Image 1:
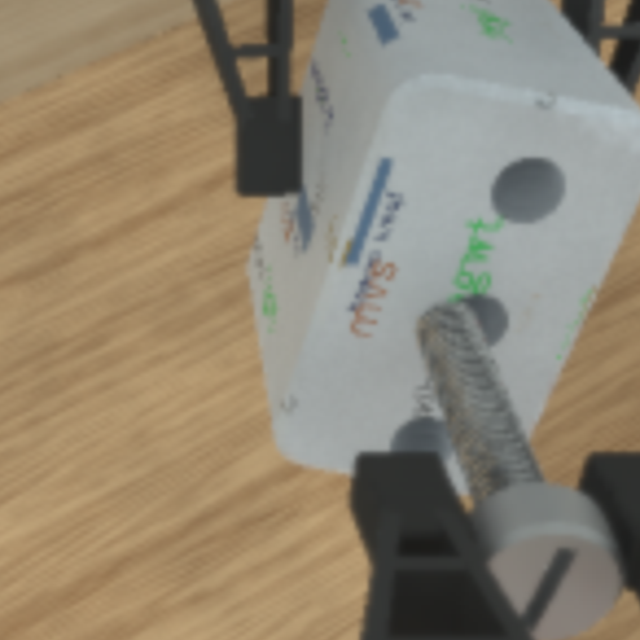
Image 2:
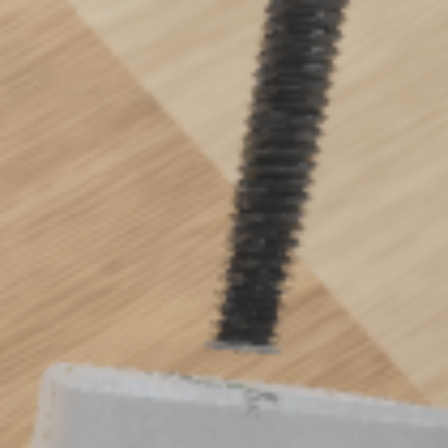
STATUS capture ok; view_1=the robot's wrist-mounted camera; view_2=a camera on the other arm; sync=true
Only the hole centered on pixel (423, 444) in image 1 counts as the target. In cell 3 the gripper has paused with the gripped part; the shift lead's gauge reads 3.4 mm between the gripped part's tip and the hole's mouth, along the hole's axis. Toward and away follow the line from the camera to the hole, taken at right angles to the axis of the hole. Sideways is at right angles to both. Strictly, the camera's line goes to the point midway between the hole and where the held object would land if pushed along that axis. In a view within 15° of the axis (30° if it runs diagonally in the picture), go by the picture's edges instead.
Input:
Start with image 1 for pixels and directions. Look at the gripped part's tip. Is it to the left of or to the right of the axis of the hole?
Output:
Right
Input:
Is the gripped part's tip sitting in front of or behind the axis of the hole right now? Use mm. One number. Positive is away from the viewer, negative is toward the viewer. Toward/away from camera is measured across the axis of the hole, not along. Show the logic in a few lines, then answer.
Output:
Image 1: tip at (445, 326), hole at (423, 444)
Image 2: tip at (242, 351), hole at (166, 374)
Let g be the gap along the axis, d the offset away from image 1's camera, and s the offset to the right in image 1
s ≈ 7.5 mm
In image 1 it looks -13.8 mm out along the axis: 0.57 g + 0.82 d - 0.03 s = -13.8
In image 2 it looks 3.1 mm out along the axis: 1.0 g + 0.01 d - 0.01 s = 3.1
Solving: g = 3.4 mm, d = -18.9 mm
Answer: -18.9
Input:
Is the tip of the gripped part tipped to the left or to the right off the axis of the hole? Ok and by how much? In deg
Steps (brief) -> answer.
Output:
Tip at (445, 326)
50 mm back along its center line: (538, 567)
If it were straight, that would be at (538, 567)
The difference has a component of 0.0 px to the left
At about 10.6 px/mm, that's 0.0 / 10.6 = 0.0 mm
Its back end leans asin(0.0 / 50) = 0° that way
Answer: 0°
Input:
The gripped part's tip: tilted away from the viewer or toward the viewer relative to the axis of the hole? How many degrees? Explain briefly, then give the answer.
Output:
If it were straight, the gripped part would be seen about 31° from end-on
It's seen about 31° from end-on
Its back end leans 31 - 31 = 0°
Answer: 0°
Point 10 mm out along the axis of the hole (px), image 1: (436, 485)
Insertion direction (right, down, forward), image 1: [0.09, -0.54, 0.84]
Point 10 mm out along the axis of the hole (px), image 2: (181, 288)
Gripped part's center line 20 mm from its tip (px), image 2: (279, 151)
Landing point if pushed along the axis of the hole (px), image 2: (236, 383)
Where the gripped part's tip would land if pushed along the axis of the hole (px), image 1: (440, 313)
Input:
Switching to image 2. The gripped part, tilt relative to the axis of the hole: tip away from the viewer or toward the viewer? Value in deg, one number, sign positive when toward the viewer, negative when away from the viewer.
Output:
0
